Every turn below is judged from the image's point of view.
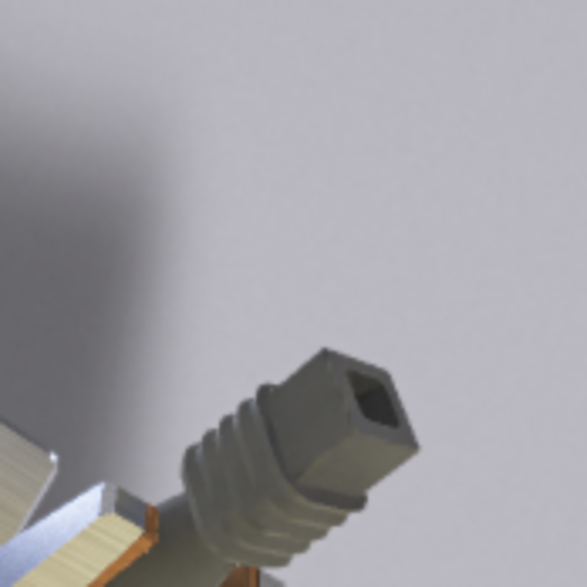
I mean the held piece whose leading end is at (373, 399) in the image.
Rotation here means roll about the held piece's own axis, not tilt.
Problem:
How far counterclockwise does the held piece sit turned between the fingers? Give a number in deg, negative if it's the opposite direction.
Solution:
23
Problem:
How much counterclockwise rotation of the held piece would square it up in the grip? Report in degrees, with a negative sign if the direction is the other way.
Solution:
-23
